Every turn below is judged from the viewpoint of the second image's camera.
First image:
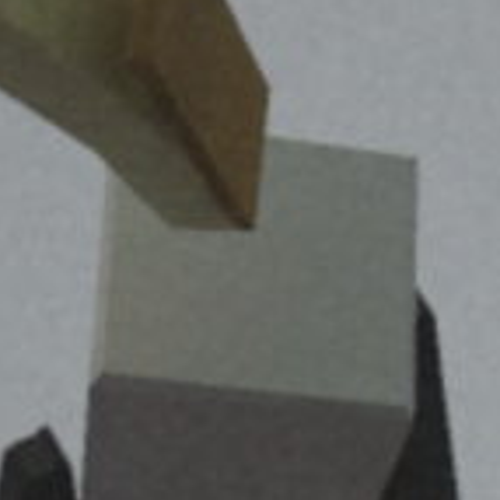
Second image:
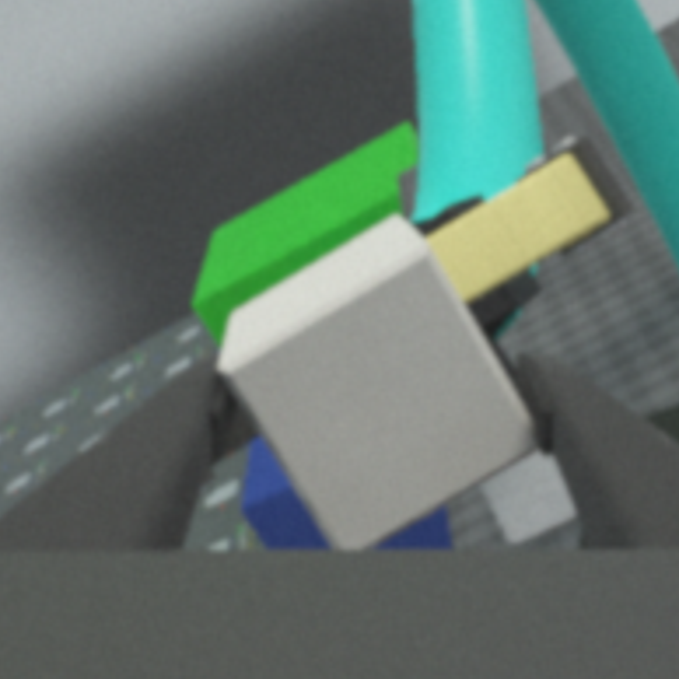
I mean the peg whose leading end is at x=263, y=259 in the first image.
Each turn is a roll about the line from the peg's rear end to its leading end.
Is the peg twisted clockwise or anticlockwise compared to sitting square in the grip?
anticlockwise
